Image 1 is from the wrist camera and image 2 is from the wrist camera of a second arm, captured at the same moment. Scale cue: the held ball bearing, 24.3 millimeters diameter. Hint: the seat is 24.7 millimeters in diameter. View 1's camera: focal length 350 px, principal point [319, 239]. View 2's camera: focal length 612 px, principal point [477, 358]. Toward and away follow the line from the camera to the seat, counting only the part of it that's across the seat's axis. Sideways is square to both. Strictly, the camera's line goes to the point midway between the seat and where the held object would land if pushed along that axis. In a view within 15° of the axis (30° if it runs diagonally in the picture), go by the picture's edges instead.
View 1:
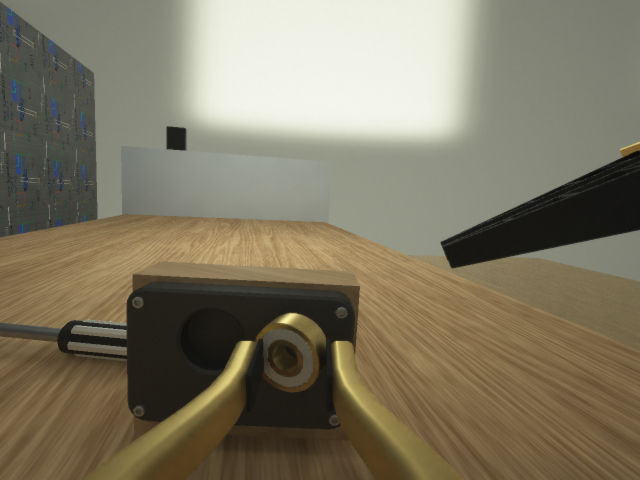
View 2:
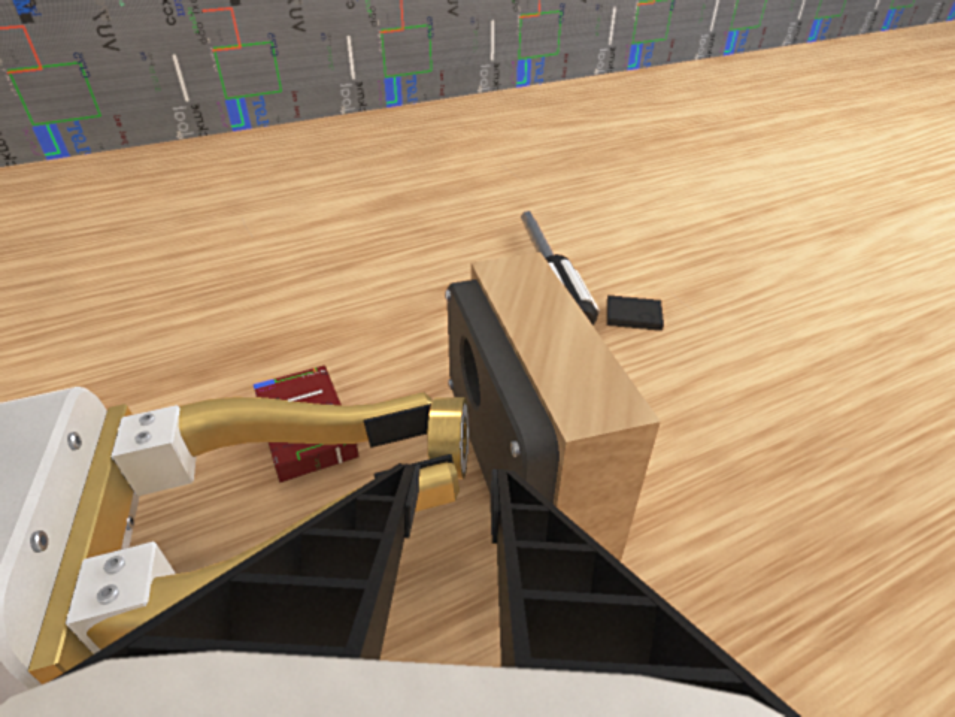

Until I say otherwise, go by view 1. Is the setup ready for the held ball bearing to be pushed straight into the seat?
Not yet. Swing the held ball bearing's tail end 17° to the right and 11° nearer to the camera, pivoting on its leading end. Shift the held ball bearing 29.3 mm to the left and 16.0 mm further from the camera. Then guide it straight in.
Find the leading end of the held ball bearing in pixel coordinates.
[296, 346]
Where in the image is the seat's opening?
[211, 341]
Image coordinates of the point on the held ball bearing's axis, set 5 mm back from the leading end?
[290, 352]
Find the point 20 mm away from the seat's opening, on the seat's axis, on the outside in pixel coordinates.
[193, 366]
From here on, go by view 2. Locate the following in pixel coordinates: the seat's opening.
[469, 373]
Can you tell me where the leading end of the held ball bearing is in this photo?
[464, 438]
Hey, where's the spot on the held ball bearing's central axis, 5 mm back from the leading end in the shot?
[448, 437]
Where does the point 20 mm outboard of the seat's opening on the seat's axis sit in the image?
[413, 383]
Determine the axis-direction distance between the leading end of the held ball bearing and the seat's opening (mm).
10.6 mm
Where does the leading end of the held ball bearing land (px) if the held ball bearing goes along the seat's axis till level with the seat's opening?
[498, 431]
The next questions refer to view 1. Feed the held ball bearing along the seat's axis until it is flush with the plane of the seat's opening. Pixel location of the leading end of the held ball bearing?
[297, 334]
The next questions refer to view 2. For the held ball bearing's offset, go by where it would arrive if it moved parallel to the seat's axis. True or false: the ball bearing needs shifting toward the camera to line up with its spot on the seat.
False
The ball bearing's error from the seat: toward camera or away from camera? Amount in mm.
Toward camera, 26.6 mm.
